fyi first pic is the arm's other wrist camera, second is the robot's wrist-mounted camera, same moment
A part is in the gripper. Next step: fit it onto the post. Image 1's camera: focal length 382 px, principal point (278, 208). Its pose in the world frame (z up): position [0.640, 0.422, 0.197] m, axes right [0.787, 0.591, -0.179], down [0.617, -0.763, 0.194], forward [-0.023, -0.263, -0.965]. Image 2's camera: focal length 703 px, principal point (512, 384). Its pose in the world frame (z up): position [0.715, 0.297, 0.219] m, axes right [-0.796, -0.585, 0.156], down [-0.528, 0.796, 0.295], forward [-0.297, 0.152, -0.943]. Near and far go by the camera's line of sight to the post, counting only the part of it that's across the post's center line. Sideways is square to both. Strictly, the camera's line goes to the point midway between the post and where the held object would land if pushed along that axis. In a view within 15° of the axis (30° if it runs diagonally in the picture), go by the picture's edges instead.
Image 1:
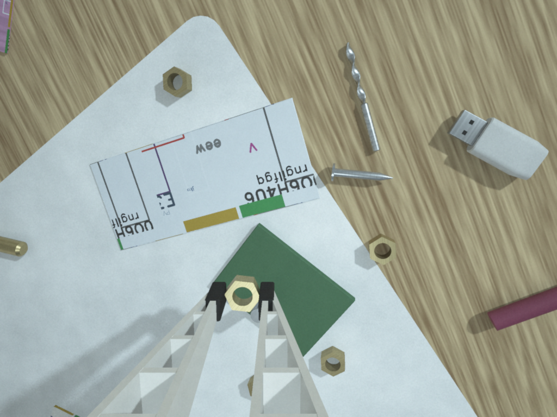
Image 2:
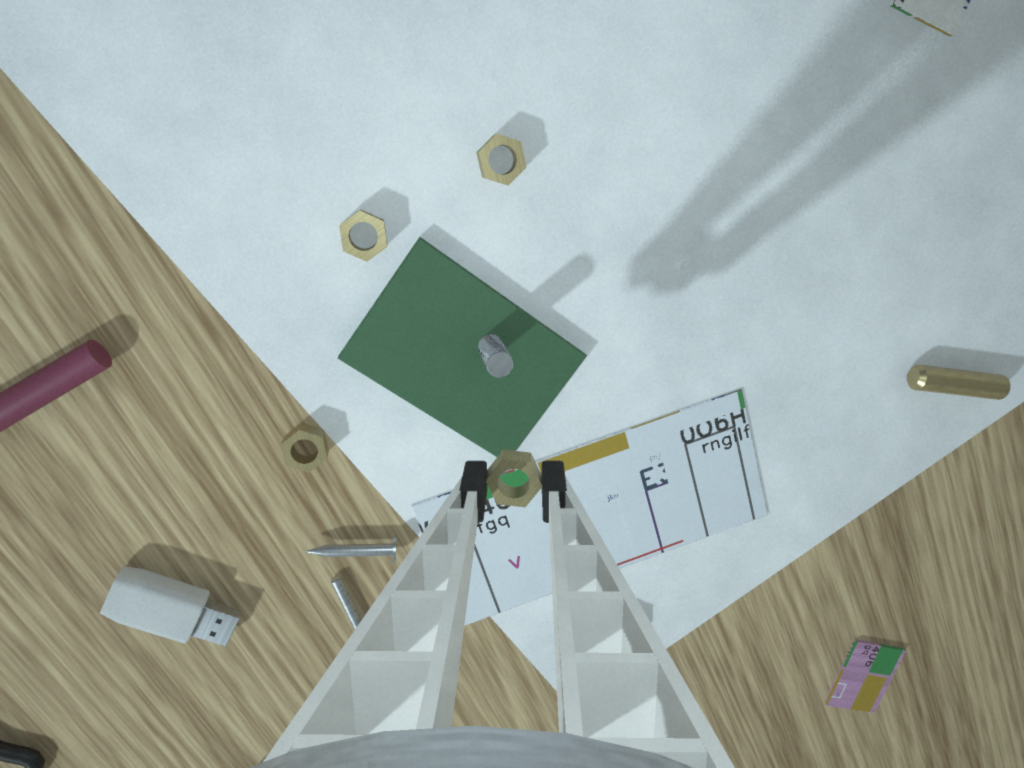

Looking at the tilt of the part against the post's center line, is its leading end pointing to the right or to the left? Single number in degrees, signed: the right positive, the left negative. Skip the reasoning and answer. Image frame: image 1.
-9

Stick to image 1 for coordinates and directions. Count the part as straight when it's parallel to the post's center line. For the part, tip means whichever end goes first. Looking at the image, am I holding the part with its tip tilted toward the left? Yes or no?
Yes

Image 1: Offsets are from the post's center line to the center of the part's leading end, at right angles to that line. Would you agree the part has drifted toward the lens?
Yes

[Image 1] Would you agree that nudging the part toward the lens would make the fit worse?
Yes
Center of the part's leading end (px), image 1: (244, 289)
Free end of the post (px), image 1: (257, 315)
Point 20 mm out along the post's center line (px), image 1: (247, 336)
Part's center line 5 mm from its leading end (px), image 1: (242, 294)
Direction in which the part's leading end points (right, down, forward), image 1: [0.00, -0.20, 0.98]
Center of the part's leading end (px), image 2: (514, 472)
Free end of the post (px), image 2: (500, 364)
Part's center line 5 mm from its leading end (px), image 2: (514, 480)
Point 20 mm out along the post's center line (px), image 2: (510, 385)
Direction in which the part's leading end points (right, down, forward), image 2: [0.02, -0.30, 0.95]
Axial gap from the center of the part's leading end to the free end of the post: 23 mm
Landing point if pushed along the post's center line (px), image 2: (502, 440)
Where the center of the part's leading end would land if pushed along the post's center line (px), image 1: (256, 270)
